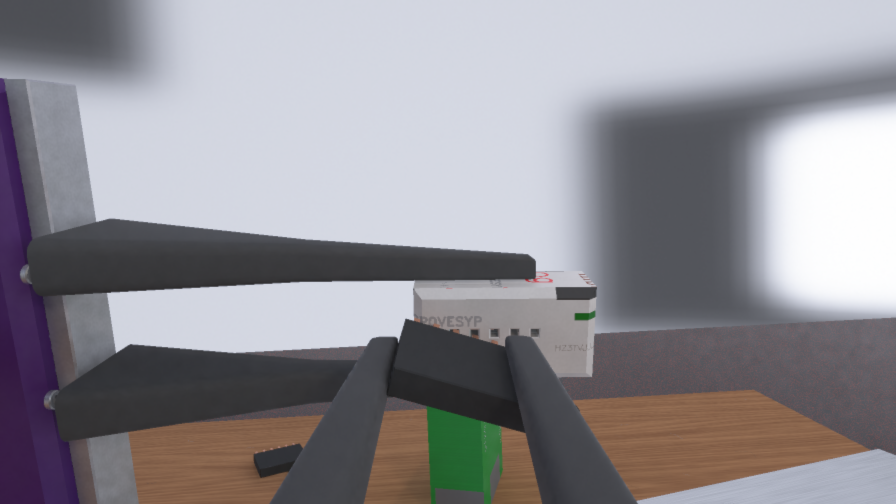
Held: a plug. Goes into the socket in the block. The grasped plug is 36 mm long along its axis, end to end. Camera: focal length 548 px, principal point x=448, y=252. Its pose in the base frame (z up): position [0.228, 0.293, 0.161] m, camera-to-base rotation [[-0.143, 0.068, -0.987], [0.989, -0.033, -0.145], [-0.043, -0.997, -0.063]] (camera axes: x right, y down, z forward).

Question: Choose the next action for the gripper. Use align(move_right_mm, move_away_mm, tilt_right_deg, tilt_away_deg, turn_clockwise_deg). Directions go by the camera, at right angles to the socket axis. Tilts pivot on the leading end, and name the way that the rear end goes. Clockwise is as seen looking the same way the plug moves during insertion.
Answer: align(4.9, 0.4, 0, 0, -17)

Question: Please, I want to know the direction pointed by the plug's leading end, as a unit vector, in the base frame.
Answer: [-0.98, -0.13, 0.15]

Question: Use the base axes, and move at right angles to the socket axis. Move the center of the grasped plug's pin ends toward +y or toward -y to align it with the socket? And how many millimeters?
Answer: +y, 5 mm

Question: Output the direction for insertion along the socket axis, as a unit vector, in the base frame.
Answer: [-0.98, -0.14, 0.16]

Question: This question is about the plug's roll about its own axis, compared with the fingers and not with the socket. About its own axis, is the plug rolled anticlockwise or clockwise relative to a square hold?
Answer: clockwise

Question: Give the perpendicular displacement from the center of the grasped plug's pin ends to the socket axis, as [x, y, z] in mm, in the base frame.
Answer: [-0.7, 4.9, 0.0]

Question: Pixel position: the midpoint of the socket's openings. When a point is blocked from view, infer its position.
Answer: x=484, y=333

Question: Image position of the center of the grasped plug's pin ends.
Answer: x=465, y=335

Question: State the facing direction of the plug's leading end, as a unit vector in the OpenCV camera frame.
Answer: [0.00, -0.22, 0.98]

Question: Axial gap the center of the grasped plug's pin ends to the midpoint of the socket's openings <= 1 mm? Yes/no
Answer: yes

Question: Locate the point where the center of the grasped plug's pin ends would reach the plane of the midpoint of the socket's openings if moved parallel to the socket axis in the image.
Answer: x=464, y=334

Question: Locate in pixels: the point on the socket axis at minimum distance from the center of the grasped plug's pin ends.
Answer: x=484, y=334
